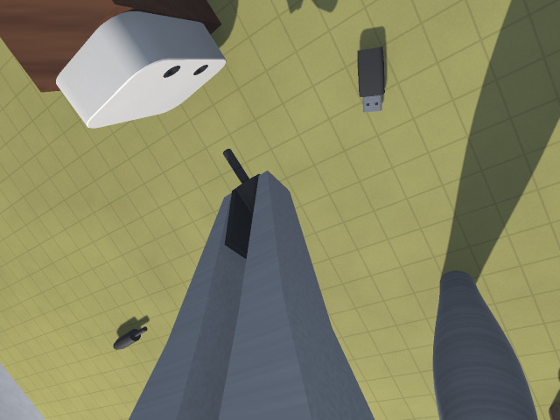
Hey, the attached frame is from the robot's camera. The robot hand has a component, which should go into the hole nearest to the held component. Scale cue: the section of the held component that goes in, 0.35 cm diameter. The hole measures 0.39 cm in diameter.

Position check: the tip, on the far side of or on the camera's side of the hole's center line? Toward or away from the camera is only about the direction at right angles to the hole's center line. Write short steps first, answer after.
Tip at (226, 150), hole at (171, 71)
Gap along the axis ≈ 35.2 mm
Pushed straight in, it lands at (170, 67)
Its miss has a component of 4.4 px towards the camera
Scale that way ≈ 0.9 px/mm
Offset = 4.4 / 0.9 = 4.9 mm
Final answer: camera's side
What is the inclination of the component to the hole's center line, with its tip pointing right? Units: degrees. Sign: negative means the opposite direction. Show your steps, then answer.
Tip at (226, 150)
10 mm back along its center line: (240, 172)
If it were straight, that would be at (240, 172)
The difference has a component of 0.6 px left
At about 2.64 px/mm, that's 0.6 / 2.64 = 0.2 mm
Its tail end leans asin(0.2 / 10) = 1° that way, so its tip points right
Final answer: 1
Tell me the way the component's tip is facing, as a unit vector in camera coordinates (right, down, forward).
[-0.53, -0.84, -0.05]
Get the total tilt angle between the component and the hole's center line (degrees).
6
